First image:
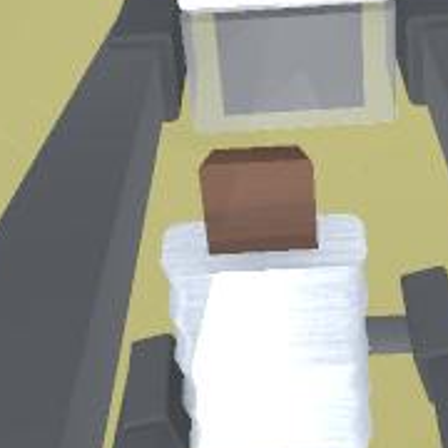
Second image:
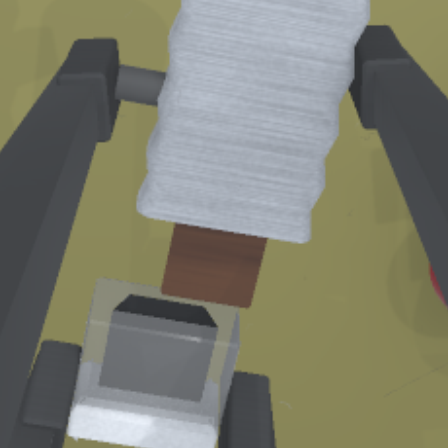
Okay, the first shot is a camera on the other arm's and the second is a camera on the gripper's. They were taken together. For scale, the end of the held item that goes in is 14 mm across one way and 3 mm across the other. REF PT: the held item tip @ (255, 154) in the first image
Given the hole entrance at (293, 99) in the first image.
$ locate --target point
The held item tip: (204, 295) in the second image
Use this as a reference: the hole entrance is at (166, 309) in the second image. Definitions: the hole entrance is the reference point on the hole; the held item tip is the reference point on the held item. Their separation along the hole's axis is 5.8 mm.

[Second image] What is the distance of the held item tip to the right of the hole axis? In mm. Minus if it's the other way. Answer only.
5

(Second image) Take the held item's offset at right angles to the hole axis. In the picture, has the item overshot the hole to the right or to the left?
It has overshot to the right.

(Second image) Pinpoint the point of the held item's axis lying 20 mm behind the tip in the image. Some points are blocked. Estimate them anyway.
(231, 182)

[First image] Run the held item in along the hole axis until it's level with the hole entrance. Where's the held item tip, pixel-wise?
(251, 116)

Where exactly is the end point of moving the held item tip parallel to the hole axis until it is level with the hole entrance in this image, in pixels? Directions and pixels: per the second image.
(197, 326)

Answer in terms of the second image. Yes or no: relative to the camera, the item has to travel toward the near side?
No

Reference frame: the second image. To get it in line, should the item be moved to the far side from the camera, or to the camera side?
To the far side from the camera, 2 mm.

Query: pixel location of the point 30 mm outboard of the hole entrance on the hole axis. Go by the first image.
(305, 278)

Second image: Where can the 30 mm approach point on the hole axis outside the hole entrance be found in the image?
(202, 141)

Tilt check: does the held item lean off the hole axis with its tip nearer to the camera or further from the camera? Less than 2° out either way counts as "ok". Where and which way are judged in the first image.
ok
